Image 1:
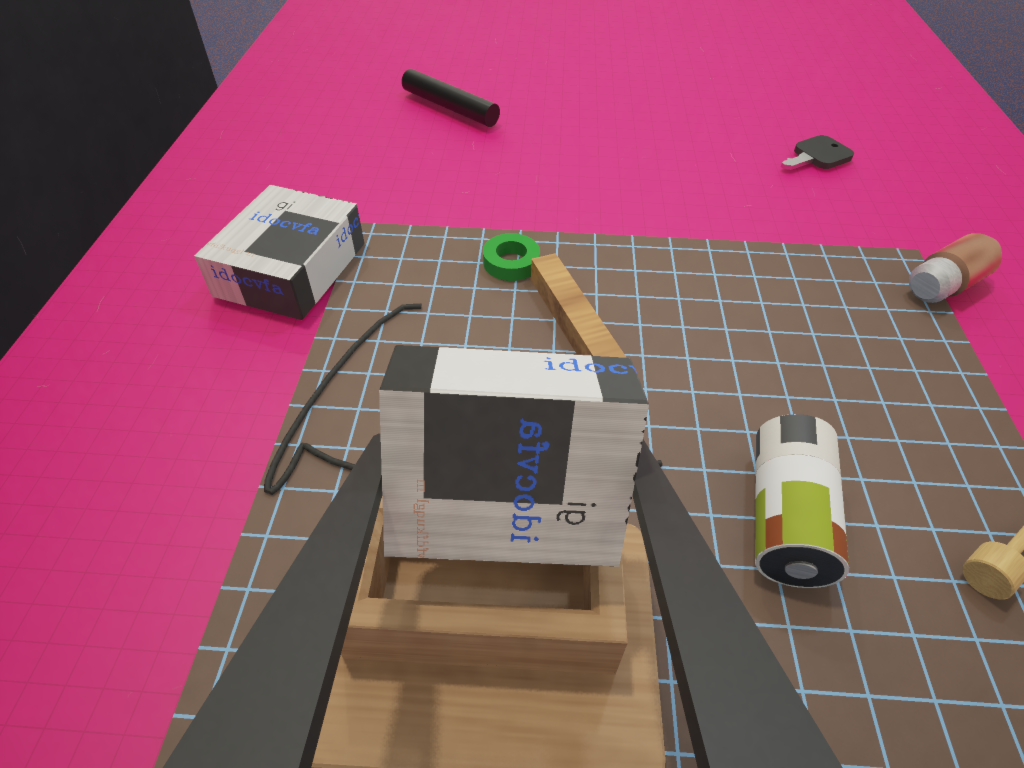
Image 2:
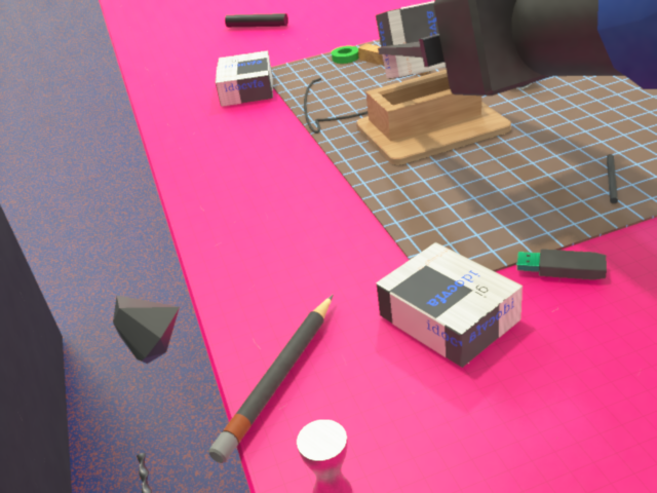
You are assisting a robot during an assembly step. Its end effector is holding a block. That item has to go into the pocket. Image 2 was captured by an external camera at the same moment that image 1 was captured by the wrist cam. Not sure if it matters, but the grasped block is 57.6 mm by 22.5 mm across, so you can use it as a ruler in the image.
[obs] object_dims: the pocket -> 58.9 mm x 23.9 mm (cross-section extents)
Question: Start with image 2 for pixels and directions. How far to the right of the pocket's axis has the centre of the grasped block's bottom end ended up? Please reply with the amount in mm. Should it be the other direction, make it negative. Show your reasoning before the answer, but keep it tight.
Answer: Lower end at [427, 70], pocket at [422, 88]
Gap along the axis ≈ 12.1 mm
Pushed straight in, it lands at [428, 85]
Its miss has a component of 5.6 px to the right
Scale that way ≈ 1.34 px/mm
Offset = 5.6 / 1.34 = 4.2 mm
=> 4.2
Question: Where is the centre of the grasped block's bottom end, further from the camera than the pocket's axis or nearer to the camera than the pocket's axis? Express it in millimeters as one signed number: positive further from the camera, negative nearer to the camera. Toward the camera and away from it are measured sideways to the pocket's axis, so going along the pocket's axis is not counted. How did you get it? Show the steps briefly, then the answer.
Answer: Image 2: lower end at [427, 70], pocket at [422, 88]
Image 1: lower end at [502, 533], pocket at [482, 558]
Let g be the gap along the axis, d the offset away from image 2's camera, and s the offset to the right in image 2
s ≈ 4.2 mm
In image 2 it looks 12.5 mm out along the axis: 0.91 g + 0.41 d = 12.5
In image 1 it looks 6.0 mm out along the axis: 0.45 g + 0.75 d - 0.49 s = 6.0
Solving: g = 12.2 mm, d = 3.4 mm
=> 3.4
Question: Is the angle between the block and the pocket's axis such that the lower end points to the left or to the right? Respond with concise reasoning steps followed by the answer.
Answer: Lower end at [427, 70]
30 mm back along its center line: [420, 29]
If it were straight, that would be at [425, 31]
The difference has a component of 5.2 px to the left
At about 1.39 px/mm, that's 5.2 / 1.39 = 3.7 mm
Its top leans asin(3.7 / 30) = 7° that way, so its lower end points to the right
=> Right
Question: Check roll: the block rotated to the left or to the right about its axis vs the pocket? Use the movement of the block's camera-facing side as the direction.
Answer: Right
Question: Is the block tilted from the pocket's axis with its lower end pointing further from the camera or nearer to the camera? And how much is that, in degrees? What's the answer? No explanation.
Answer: Nearer, 20°
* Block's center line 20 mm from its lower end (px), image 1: [507, 469]
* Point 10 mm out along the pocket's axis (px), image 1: [481, 540]
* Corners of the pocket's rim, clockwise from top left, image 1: [383, 514], [589, 525], [591, 607], [366, 594]
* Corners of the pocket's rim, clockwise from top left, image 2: [380, 92], [450, 73], [465, 83], [393, 103]
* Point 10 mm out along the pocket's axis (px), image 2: [422, 75]
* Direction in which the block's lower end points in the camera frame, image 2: [0.21, 0.95, 0.25]
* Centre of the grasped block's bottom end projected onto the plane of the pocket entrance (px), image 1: [502, 554]
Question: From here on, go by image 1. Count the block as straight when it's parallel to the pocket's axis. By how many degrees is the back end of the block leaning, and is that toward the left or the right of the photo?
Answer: 4°, toward the right.
